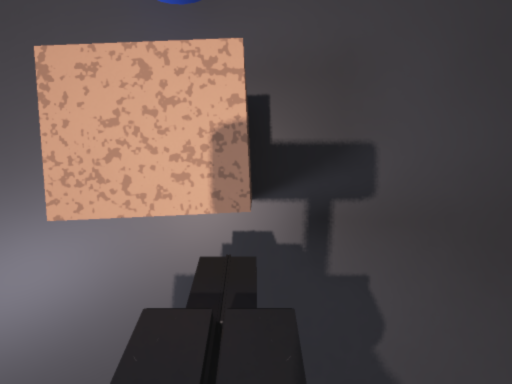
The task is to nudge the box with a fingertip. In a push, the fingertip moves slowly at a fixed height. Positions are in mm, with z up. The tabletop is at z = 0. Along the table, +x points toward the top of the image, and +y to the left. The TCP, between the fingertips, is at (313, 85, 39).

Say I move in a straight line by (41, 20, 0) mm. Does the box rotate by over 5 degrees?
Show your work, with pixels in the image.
The push goes from (229, 270) to (180, 172).
In the image, it goes mostly up.
The center of mass is at (174, 145). Projected to the push's height, it's at (166, 141).
The push's line passes through the center of mass.
Pushing up, through the center of mass, slides it with almost no turn.
Answer: No
